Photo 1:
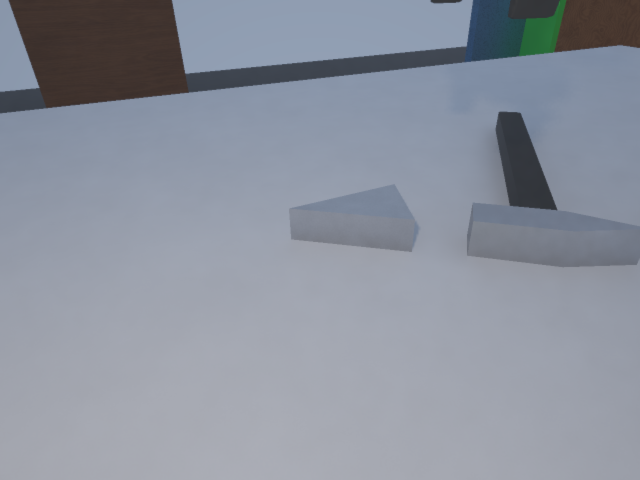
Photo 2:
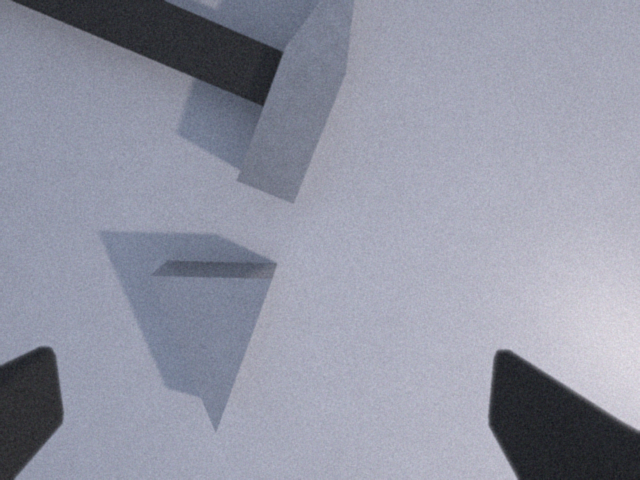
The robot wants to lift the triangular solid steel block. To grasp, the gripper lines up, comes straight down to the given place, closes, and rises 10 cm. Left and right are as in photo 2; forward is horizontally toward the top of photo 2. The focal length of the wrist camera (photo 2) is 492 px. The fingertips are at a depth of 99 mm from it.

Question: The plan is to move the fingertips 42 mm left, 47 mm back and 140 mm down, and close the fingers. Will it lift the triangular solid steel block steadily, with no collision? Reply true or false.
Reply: true
